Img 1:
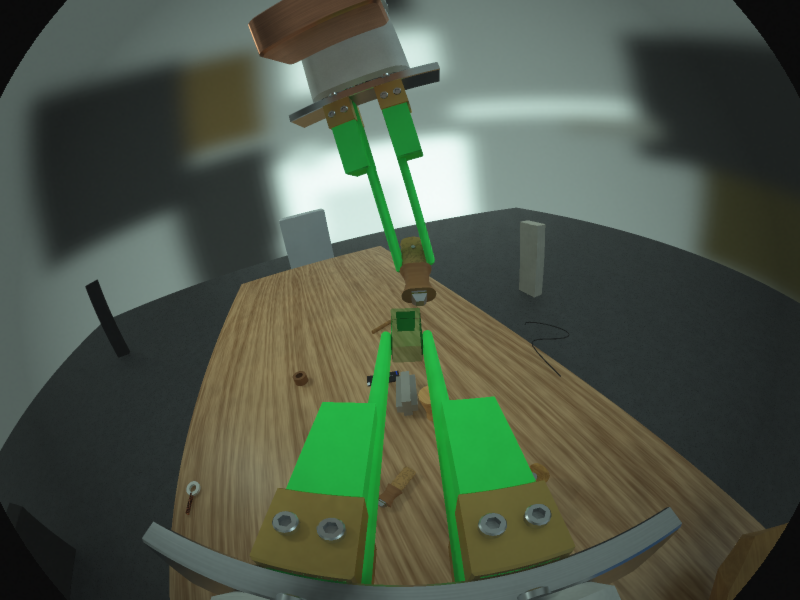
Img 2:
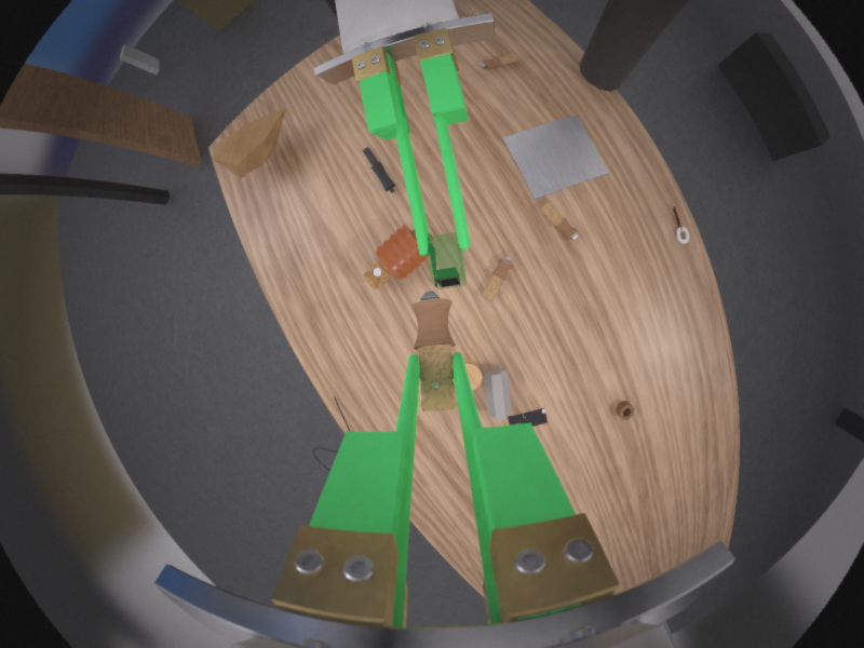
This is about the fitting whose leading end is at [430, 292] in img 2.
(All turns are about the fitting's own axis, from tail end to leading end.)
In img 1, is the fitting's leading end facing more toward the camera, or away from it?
Toward
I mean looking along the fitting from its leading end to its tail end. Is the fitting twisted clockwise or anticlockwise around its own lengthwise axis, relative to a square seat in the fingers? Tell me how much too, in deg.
Clockwise, 15°
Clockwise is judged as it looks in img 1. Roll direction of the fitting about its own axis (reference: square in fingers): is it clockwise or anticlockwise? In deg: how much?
Clockwise, 15°
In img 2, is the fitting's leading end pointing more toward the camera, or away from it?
Away
